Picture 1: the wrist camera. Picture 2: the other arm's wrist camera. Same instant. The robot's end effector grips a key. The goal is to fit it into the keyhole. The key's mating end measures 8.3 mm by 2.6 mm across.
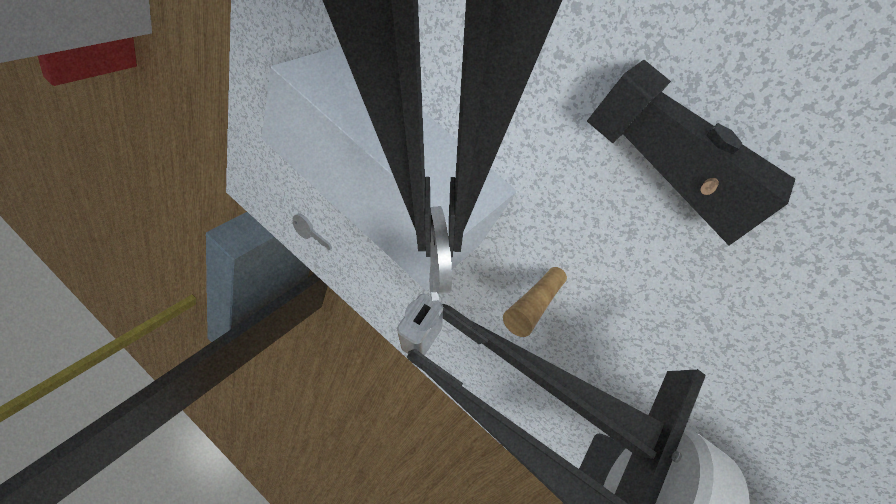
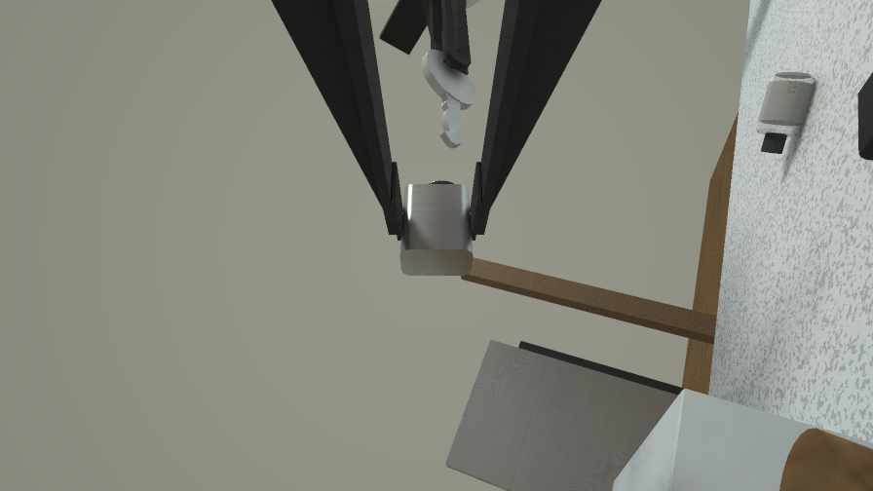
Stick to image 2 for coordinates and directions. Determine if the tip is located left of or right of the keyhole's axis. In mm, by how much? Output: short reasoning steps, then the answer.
Tip at (451, 145), keyhole at (441, 196)
Gap along the axis ≈ 22.8 mm
Pushed straight in, it lands at (452, 189)
Its miss has a component of 11.3 px right
Scale that way ≈ 3.06 px/mm
Offset = 11.3 / 3.06 = 3.7 mm
So: Right, 3.7 mm
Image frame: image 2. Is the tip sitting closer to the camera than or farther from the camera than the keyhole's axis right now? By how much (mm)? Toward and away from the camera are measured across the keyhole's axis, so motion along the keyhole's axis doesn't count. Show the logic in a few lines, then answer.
Image 2: tip at (451, 145), keyhole at (441, 196)
Image 1: tip at (433, 292), keyhole at (422, 314)
Let g be the gap along the axis, d the offset away from image 2's camera, and s the offset to the right in image 2
s ≈ 3.7 mm
In image 2 it looks 18.3 mm out along the axis: 0.69 g - 0.72 d + 0.01 s = 18.3
In image 1 it looks 7.8 mm out along the axis: 0.31 g + 0.59 d + 0.74 s = 7.8
Solving: g = 22.9 mm, d = -3.4 mm
So: Closer, 3.4 mm
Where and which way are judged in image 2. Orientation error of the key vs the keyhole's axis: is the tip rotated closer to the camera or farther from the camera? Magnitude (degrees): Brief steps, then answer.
Tip at (451, 145)
30 mm back along its center line: (449, 94)
If it were straight, that would be at (449, 97)
The difference has a component of 3.1 px closer to the camera
At about 2.24 px/mm, that's 3.1 / 2.24 = 1.4 mm
Its tail end leans asin(1.4 / 30) = 3° that way, so its tip points farther from the camera
So: Farther, 3 degrees
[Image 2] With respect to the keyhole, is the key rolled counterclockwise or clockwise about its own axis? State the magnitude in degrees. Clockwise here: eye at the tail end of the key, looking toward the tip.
Counterclockwise, 41 degrees
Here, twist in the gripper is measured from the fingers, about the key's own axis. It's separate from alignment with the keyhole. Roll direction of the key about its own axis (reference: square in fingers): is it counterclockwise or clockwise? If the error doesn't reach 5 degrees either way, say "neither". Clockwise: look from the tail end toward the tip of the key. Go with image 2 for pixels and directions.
Counterclockwise
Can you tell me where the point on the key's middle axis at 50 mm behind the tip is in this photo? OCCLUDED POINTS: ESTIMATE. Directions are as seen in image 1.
(440, 235)
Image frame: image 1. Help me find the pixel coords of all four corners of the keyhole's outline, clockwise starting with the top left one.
(424, 303), (431, 307), (419, 325), (412, 321)
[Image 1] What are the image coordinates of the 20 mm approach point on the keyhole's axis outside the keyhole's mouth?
(420, 298)
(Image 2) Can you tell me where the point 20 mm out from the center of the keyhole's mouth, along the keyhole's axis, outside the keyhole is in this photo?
(440, 157)
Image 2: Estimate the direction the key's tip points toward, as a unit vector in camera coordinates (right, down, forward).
[0.00, 0.79, -0.62]
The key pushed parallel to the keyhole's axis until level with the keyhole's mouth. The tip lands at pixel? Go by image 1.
(433, 311)
